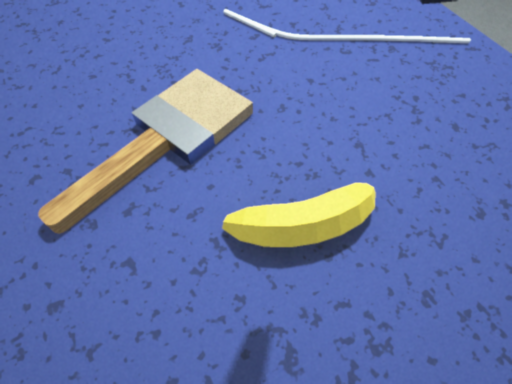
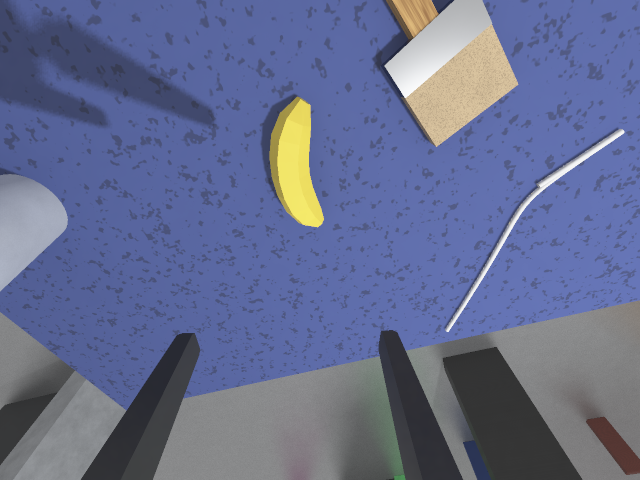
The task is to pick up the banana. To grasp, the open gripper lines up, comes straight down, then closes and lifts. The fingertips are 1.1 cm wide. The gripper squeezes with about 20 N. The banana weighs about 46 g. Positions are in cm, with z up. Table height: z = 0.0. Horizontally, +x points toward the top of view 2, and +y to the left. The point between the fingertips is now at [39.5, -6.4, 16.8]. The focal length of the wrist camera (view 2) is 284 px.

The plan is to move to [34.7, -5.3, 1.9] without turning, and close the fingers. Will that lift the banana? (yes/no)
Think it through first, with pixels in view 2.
Open fingertips: [256, 237] and [329, 237]
Their height above the table: 1.9 cm
Way in: clear.
Between the pads: nothing. They close 0.7 cm to the side of it.
Answer: no
